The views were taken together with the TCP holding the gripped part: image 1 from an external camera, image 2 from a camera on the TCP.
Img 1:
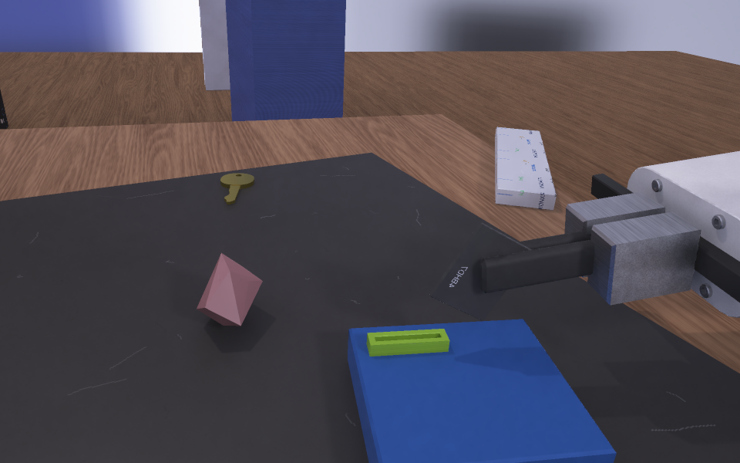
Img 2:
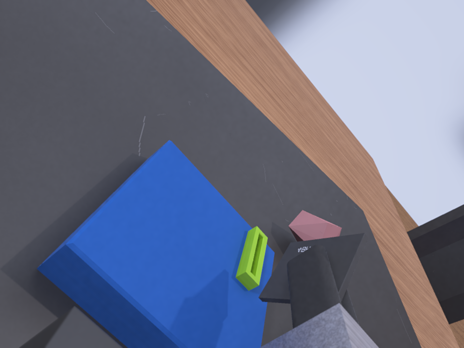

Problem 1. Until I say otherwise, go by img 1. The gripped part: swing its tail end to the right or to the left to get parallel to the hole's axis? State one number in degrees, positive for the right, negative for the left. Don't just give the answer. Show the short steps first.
Leading end at (456, 307)
30 mm back along its center line: (504, 241)
If it were straight, that would be at (466, 233)
The difference has a component of 40.3 px to the right
At about 2.95 px/mm, that's 40.3 / 2.95 = 13.7 mm
Its tail end leans asin(13.7 / 30) = 27° that way, so its leading end points to the left
Answer: -27

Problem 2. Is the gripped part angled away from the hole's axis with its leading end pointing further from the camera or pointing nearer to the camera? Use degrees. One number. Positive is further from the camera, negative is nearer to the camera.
-11

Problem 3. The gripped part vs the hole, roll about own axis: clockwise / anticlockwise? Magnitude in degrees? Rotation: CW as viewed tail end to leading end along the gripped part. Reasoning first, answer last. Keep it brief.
Across its leading end, its midline runs from (430, 295) to (481, 319)
Matched to the hole, that would run from (430, 295) to (481, 319)
So it's rolled about 0°
Answer: 0°

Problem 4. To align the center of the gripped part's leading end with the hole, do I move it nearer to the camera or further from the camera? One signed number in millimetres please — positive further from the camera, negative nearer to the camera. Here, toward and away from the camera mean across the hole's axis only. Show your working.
Img 1: leading end at (456, 307), hole at (408, 336)
Img 2: leading end at (276, 270), hole at (257, 253)
Let g be the gap along the axis, d the offset away from img 1's camera, and s the offset to the right in img 1
s ≈ 16.2 mm
In img 1 it looks 12.2 mm out along the axis: 0.81 g + 0.58 d - 0.03 s = 12.2
In img 2 it looks 8.3 mm across the axis (down is positive): 0.99 d + 0.17 s = 8.3
Solving: g = 11.7 mm, d = 5.6 mm
Answer: -5.6

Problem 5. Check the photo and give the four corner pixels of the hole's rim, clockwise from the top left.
(374, 336), (439, 332), (441, 337), (376, 340)

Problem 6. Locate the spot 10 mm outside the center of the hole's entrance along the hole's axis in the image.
(410, 313)

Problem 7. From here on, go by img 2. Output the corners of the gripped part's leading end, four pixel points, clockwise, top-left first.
(290, 242), (293, 246), (262, 301), (257, 297)

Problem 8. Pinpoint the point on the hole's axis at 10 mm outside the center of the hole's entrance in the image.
(277, 242)

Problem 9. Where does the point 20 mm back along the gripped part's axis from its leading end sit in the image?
(320, 268)

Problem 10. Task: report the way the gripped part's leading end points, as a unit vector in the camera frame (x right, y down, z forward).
[-0.55, 0.24, 0.80]

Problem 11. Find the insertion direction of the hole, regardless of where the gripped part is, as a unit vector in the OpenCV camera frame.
[-0.73, 0.53, 0.43]

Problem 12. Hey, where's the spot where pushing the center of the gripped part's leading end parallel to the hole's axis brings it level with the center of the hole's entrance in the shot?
(251, 283)

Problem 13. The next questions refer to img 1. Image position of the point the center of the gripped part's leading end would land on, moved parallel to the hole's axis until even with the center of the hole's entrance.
(453, 333)
